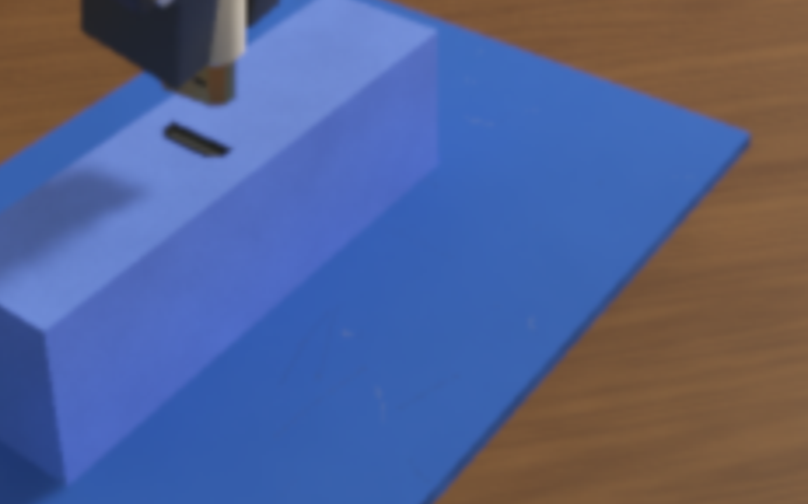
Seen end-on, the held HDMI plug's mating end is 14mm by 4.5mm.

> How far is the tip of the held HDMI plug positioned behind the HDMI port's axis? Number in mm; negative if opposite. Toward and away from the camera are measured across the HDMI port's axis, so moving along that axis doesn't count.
-0.8

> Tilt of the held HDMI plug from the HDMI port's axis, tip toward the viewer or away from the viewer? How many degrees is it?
3.7° toward

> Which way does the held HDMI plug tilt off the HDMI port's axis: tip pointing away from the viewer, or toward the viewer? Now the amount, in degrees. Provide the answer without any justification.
3.7° toward

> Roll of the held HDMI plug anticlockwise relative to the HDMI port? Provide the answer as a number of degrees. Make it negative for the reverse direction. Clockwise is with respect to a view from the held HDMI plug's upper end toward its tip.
4.7

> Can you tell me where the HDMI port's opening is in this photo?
(194, 141)

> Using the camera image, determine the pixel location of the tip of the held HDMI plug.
(194, 93)

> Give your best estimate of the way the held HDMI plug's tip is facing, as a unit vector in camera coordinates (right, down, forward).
[-0.02, 0.93, 0.38]

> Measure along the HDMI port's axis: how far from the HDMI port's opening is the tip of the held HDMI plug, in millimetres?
10.3 mm

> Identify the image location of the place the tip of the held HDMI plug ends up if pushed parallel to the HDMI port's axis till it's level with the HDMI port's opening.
(198, 143)
